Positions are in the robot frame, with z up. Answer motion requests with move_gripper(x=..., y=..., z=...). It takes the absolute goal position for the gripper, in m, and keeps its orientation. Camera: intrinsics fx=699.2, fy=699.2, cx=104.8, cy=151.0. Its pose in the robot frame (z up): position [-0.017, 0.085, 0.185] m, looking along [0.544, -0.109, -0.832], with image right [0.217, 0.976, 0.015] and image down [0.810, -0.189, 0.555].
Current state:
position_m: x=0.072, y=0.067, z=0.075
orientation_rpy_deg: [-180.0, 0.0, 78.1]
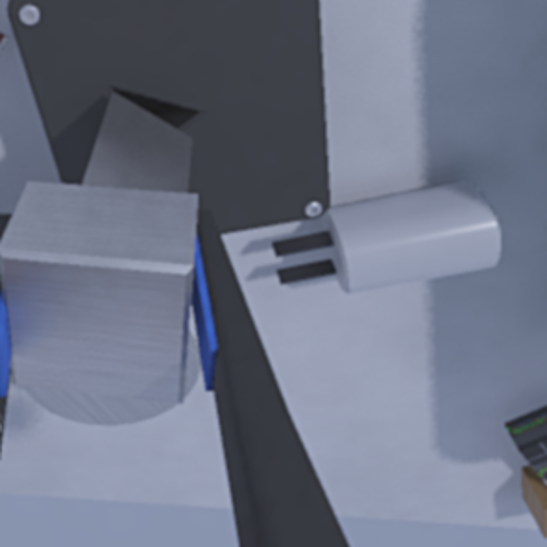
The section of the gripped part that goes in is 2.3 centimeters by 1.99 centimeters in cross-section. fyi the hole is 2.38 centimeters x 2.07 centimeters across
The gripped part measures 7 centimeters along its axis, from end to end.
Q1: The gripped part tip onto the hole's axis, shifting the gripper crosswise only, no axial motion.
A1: move_gripper(x=0.073, y=0.069, z=0.075)
